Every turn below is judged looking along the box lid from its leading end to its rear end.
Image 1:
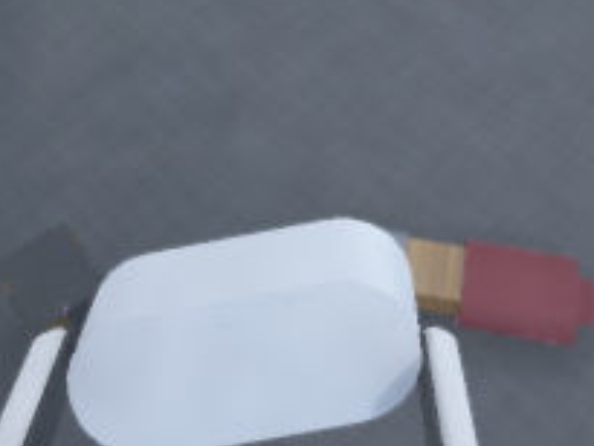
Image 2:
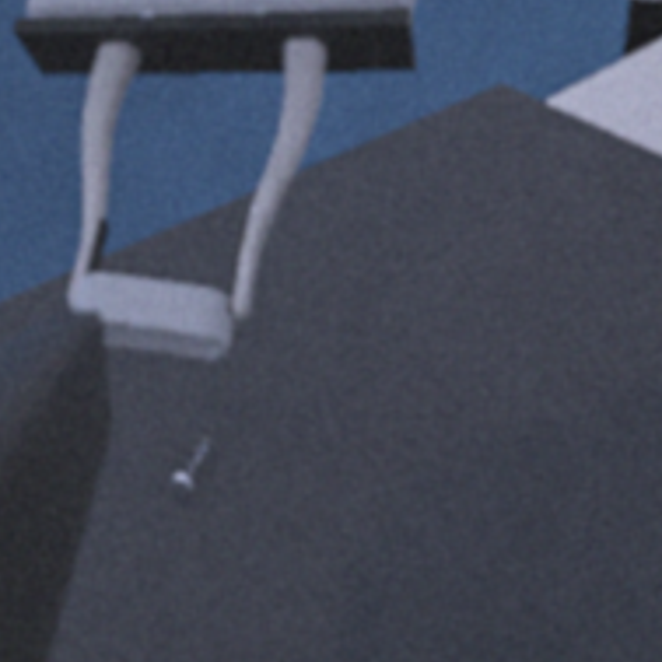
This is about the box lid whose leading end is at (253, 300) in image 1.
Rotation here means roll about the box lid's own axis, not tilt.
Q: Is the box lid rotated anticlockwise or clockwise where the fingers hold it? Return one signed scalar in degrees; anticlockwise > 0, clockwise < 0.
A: -13

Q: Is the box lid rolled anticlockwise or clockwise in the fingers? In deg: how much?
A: clockwise, 13°
